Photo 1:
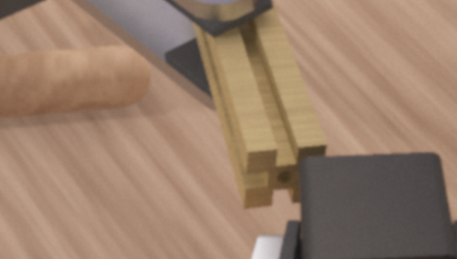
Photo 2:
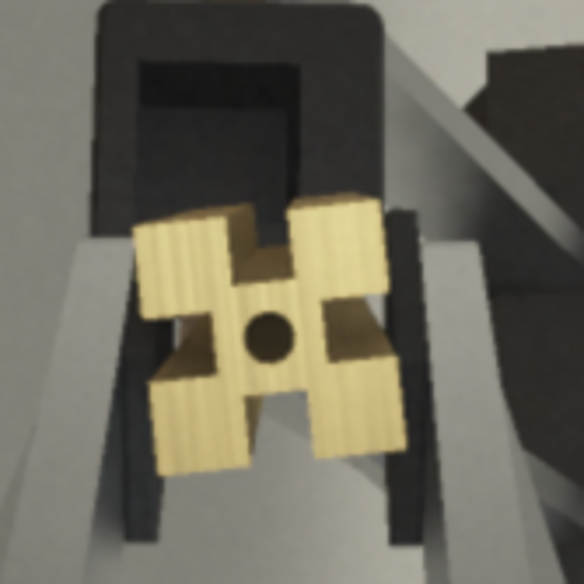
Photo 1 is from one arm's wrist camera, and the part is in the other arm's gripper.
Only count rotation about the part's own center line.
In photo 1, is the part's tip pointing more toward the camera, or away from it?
toward

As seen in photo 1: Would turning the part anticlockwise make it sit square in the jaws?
yes
